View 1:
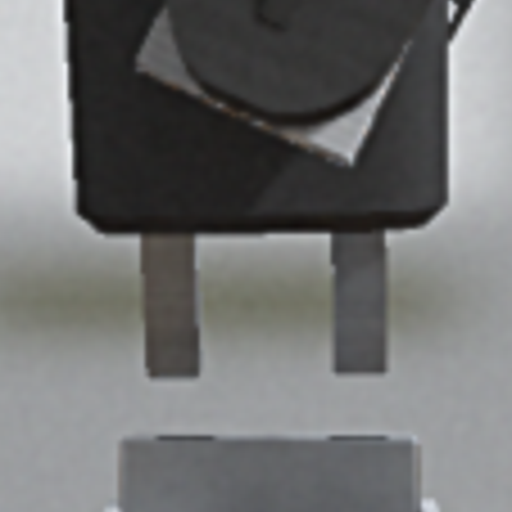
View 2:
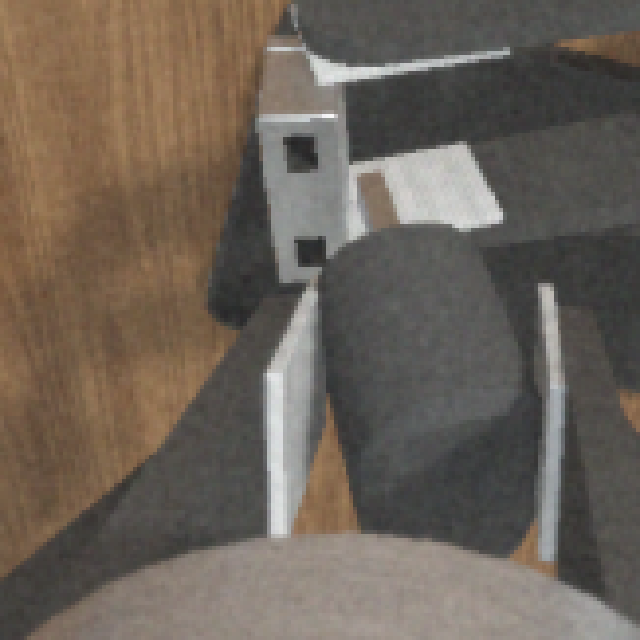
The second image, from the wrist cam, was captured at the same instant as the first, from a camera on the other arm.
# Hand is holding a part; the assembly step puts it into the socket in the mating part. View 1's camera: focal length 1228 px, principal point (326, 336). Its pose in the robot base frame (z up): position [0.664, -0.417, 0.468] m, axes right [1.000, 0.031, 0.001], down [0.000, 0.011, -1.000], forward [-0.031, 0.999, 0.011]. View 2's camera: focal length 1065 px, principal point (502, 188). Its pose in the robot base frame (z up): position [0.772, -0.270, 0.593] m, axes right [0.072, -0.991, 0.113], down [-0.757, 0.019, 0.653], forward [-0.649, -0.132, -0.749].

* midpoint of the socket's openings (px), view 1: (272, 435)
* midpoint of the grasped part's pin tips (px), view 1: (267, 374)
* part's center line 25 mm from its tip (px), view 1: (261, 164)
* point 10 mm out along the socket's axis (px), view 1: (272, 358)
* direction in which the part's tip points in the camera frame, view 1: [0.02, 0.98, 0.18]
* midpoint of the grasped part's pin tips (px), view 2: (371, 235)
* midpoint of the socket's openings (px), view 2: (306, 205)
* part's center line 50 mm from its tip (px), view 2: (455, 495)
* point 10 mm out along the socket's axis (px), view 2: (304, 246)
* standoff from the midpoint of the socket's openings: 8.0 mm
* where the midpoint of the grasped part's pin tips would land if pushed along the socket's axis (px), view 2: (371, 203)
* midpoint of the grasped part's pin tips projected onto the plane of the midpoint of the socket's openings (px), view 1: (267, 441)
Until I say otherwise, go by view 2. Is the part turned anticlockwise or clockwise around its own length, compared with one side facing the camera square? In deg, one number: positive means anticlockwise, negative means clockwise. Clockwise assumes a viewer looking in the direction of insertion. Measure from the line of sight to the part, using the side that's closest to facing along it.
-10.4
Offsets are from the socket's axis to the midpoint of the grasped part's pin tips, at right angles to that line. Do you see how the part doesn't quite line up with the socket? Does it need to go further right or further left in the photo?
It needs to go further left.
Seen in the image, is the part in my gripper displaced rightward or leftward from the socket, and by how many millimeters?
Rightward, 10.8 mm
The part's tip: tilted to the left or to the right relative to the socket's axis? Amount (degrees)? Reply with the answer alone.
left, 12.0°
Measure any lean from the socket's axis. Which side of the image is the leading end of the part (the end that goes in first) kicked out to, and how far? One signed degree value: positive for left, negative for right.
12.0°
